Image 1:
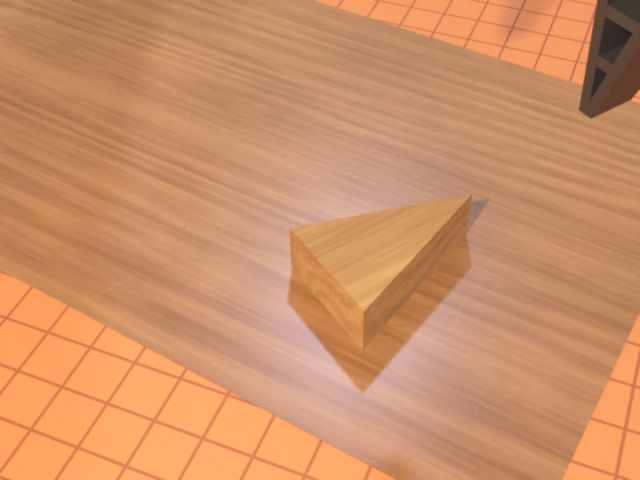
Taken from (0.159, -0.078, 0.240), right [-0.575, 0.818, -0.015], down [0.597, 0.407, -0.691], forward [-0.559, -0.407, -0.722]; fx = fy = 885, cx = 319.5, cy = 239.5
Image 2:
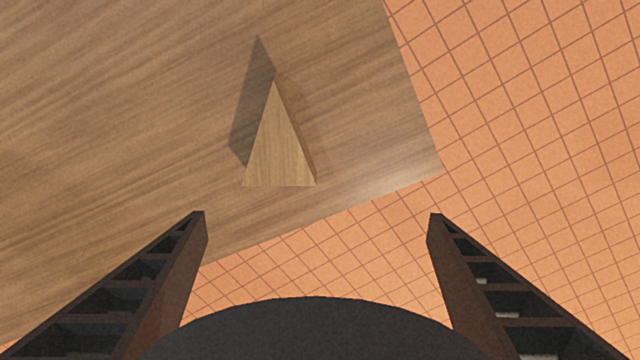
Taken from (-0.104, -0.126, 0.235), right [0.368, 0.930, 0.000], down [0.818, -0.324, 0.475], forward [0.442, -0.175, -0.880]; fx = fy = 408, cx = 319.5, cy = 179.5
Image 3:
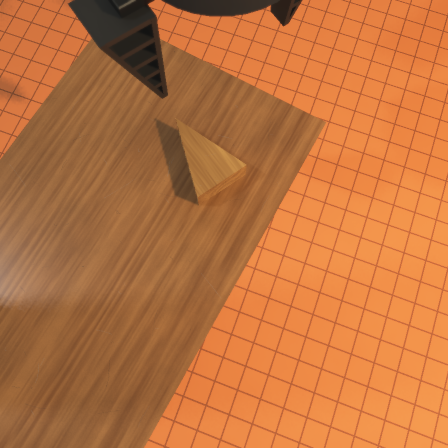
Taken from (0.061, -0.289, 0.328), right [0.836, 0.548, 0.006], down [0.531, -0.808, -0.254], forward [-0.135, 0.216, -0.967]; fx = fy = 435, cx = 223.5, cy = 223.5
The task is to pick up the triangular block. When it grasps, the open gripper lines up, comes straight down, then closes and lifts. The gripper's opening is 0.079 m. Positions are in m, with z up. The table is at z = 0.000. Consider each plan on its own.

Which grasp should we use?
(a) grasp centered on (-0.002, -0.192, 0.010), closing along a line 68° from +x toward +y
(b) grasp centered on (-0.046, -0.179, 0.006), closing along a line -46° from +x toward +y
(a)

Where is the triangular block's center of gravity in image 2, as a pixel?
(278, 146)
